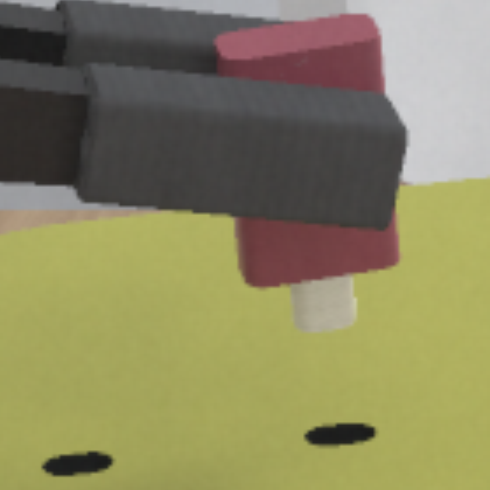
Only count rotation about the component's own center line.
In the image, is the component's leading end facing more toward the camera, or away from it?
Away

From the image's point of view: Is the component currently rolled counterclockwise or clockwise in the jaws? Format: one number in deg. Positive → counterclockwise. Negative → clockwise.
0.0
